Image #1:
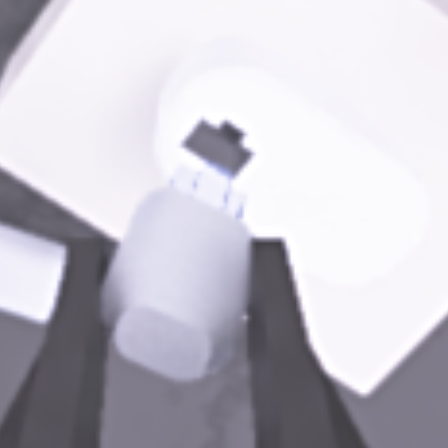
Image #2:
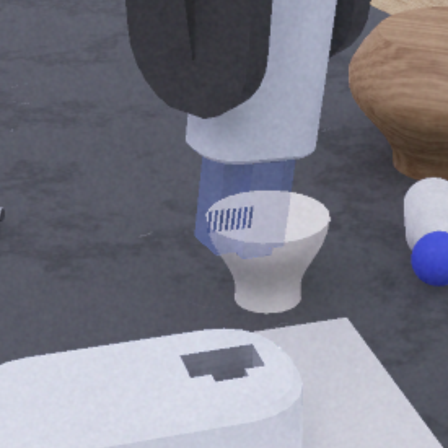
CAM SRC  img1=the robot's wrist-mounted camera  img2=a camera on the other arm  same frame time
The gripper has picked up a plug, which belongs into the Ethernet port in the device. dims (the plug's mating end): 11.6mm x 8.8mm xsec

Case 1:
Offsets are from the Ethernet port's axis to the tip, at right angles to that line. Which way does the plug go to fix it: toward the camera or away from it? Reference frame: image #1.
Away from the camera, 2.1 mm.

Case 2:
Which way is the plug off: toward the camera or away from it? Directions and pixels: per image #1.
Toward the camera, 2.1 mm.

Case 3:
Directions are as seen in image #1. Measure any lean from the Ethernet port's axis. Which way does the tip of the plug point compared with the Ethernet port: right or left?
Right

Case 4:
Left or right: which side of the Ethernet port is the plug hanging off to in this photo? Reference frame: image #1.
left

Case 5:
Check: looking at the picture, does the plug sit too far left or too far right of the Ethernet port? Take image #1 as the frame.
Too far left

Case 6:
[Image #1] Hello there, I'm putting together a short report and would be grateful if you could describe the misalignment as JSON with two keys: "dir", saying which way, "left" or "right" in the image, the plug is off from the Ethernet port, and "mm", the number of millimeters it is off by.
{"dir": "left", "mm": 1.9}

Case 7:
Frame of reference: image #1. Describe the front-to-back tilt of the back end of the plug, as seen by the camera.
Leaning toward the camera

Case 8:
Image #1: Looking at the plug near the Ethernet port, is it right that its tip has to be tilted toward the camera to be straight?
Yes

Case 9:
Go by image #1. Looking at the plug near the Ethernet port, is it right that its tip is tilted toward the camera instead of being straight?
No

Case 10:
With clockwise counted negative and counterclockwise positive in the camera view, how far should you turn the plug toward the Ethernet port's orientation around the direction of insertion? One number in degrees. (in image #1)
-12°

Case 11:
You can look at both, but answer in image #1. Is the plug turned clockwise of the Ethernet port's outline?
No.
